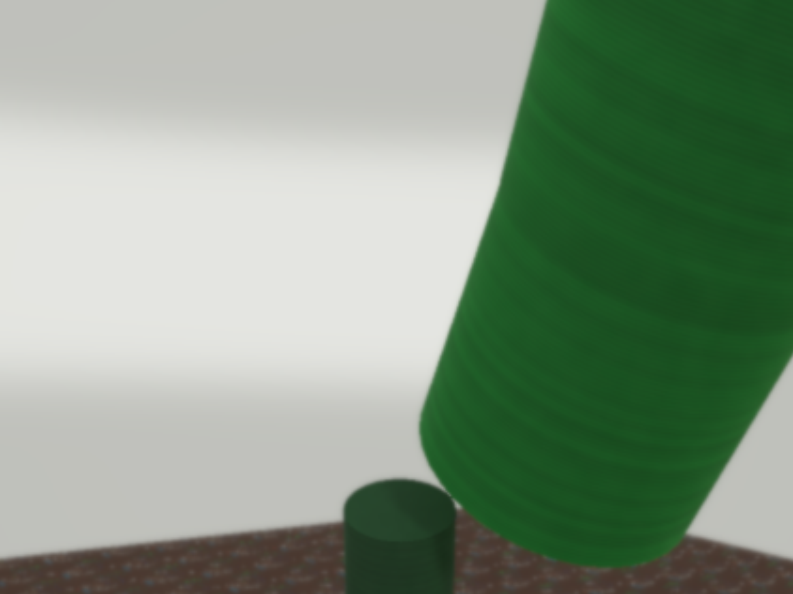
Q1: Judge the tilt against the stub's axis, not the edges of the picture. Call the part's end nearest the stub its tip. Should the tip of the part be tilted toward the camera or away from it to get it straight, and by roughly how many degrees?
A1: Toward the camera, 10°

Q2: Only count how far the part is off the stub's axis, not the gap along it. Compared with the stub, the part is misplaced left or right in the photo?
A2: Right

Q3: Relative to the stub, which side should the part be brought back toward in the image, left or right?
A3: Left

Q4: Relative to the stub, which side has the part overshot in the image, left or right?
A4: Right

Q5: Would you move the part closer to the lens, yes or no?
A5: Yes

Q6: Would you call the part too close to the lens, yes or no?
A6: No

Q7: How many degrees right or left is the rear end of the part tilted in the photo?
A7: 15° right.
